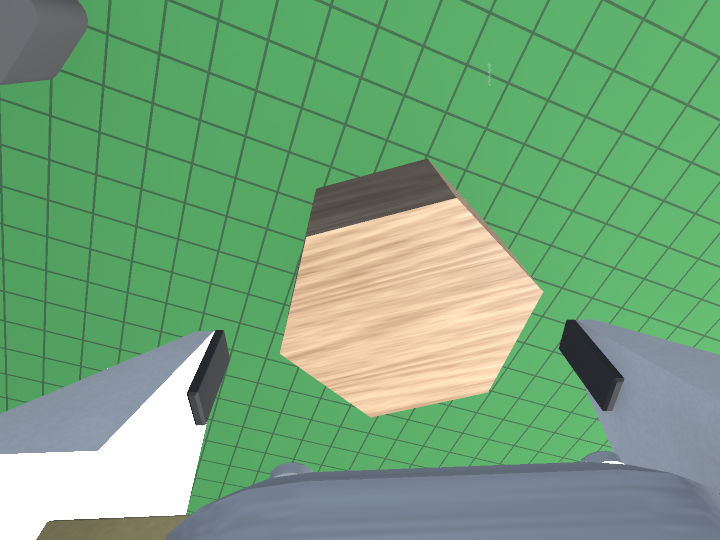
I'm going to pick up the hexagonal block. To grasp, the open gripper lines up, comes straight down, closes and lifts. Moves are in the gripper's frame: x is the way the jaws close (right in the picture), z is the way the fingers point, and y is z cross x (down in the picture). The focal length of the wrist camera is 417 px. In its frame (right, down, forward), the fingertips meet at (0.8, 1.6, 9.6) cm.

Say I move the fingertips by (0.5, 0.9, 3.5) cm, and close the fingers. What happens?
It's held firmly, and lifts cleanly.

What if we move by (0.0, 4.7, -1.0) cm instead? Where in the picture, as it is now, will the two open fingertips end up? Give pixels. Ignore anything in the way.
(247, 512) and (540, 501)

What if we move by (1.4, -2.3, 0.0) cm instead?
(279, 251) and (653, 241)

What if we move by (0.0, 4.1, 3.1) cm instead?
(270, 383) and (495, 375)
